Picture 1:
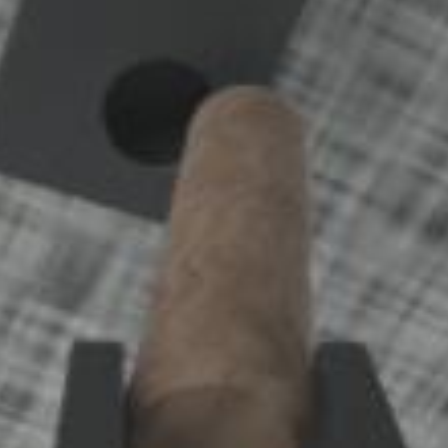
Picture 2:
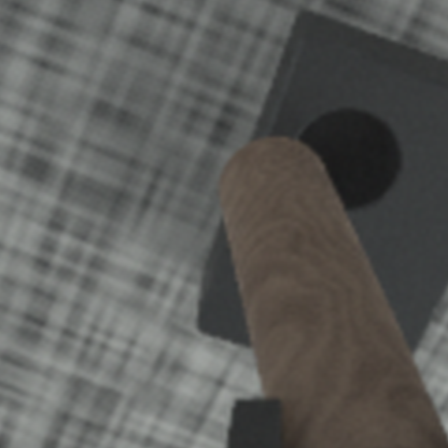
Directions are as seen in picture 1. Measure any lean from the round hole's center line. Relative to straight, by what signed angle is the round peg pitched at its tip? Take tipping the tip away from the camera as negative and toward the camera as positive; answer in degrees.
-4°
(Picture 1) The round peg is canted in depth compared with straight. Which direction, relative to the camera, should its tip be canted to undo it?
Toward the camera
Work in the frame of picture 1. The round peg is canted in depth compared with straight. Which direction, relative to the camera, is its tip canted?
Away from the camera
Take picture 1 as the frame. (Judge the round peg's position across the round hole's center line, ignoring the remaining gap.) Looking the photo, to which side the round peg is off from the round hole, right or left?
Right
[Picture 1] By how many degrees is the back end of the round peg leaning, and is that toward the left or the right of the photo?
8°, toward the left.
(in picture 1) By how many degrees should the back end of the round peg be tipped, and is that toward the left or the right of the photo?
8°, toward the right.
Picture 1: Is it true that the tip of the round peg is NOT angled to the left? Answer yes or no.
yes
